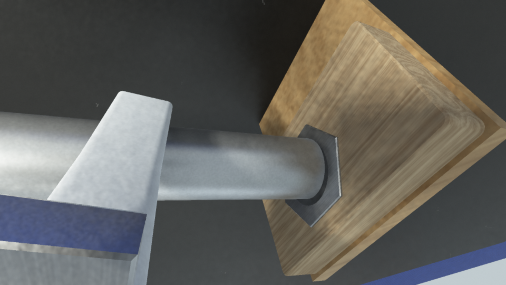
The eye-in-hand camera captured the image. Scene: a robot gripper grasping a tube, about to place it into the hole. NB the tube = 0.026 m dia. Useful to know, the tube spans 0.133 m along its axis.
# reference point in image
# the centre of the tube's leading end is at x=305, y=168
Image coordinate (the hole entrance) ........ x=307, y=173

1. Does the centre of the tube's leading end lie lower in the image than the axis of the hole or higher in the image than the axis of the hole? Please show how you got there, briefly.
Tip at x=305, y=168, hole at x=307, y=173
Gap along the axis ≈ 1.8 mm
Pushed straight in, it lands at x=309, y=168
Its miss has a component of 4.9 px toward the top of the picture
Scale that way ≈ 2.3 px/mm
Offset = 4.9 / 2.3 = 2.1 mm
So: Higher
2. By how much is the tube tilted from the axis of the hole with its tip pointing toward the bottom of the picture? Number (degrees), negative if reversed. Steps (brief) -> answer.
Tip at x=305, y=168
50 mm back along its center line: x=191, y=163
If it were straight, that would be at x=192, y=157
The difference has a component of 6.1 px toward the bottom of the picture
At about 2.75 px/mm, that's 6.1 / 2.75 = 2.2 mm
Its rear end leans asin(2.2 / 50) = 3° that way, so its tip points toward the top of the picture
So: -3
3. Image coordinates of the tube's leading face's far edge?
x=290, y=167
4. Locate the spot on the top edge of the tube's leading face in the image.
x=307, y=138
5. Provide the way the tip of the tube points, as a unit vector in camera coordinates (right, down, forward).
[0.91, 0.07, 0.41]
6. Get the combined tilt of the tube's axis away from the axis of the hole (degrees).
3
